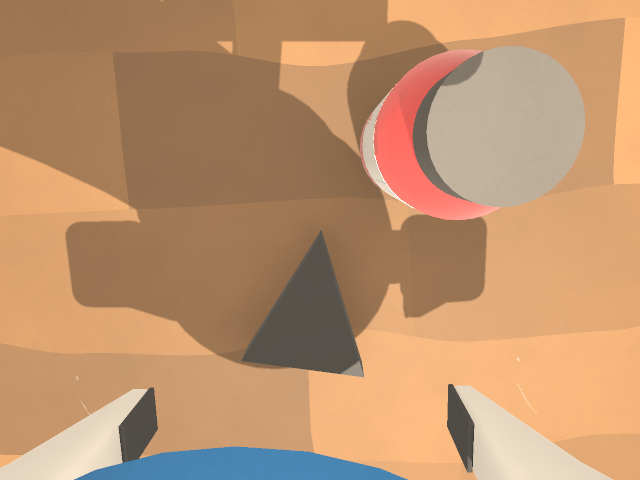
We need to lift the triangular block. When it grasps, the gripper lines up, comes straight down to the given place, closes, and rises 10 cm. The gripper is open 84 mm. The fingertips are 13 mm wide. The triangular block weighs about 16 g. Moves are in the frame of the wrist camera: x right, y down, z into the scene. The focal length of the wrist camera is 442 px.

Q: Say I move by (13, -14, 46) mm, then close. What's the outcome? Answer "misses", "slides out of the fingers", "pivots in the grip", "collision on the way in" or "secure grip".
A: secure grip

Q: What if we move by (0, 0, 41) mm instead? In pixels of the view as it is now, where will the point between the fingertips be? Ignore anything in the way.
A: (305, 365)
